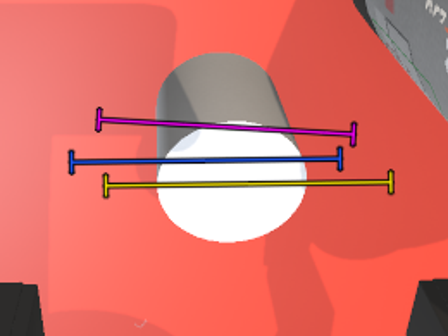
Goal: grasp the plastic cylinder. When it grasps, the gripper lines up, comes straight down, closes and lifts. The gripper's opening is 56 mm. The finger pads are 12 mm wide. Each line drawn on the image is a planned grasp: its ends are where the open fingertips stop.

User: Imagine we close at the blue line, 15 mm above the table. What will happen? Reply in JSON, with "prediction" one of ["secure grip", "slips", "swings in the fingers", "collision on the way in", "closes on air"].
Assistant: {"prediction": "secure grip"}
